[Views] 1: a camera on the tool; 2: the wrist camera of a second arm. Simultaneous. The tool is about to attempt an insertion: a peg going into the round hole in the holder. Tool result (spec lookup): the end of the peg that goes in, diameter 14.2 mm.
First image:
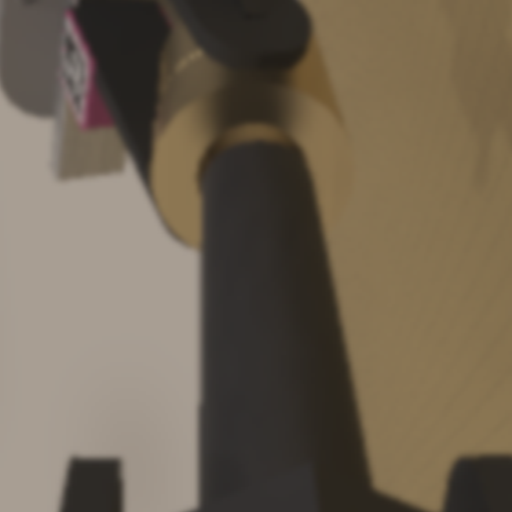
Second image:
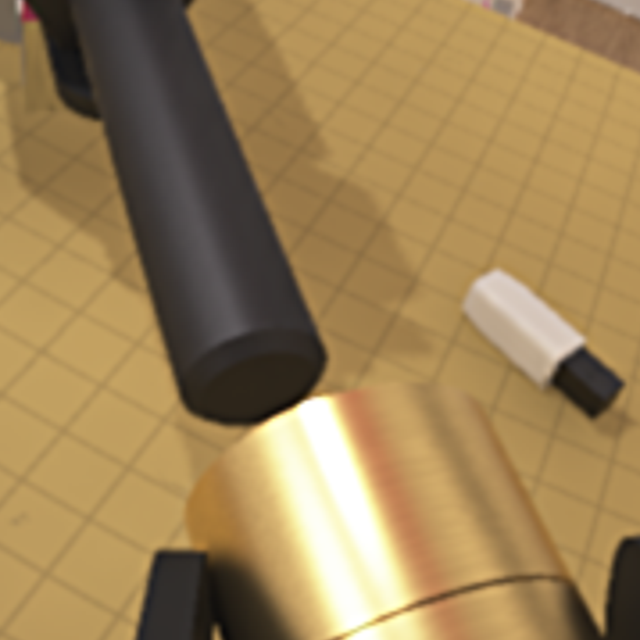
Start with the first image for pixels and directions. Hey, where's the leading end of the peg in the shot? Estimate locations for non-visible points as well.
(257, 186)

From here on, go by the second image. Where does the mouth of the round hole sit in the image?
(340, 483)

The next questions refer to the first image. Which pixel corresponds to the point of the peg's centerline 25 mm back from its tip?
(267, 288)

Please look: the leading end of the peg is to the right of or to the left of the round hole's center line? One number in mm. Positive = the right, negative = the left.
+0.4

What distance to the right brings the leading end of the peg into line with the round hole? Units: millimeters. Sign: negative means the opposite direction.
-0.4

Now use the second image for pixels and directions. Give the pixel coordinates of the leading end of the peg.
(259, 391)

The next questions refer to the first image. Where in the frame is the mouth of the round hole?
(253, 177)

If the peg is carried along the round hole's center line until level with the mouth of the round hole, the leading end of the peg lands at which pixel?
(253, 150)

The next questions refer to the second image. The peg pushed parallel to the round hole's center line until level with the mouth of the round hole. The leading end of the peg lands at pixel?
(296, 491)

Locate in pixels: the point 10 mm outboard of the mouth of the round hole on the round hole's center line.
(304, 394)

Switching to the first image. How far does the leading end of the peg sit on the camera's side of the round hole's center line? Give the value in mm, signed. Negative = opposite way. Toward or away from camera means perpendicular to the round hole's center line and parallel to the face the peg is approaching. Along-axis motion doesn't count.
+4.0

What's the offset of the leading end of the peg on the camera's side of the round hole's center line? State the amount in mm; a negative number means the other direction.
+4.0

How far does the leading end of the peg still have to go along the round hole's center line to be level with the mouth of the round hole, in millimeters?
11.1 mm

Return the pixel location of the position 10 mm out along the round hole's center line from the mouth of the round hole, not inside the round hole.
(256, 210)

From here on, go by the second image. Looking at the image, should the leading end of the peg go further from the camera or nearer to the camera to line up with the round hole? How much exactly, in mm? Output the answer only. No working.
1.4 mm further
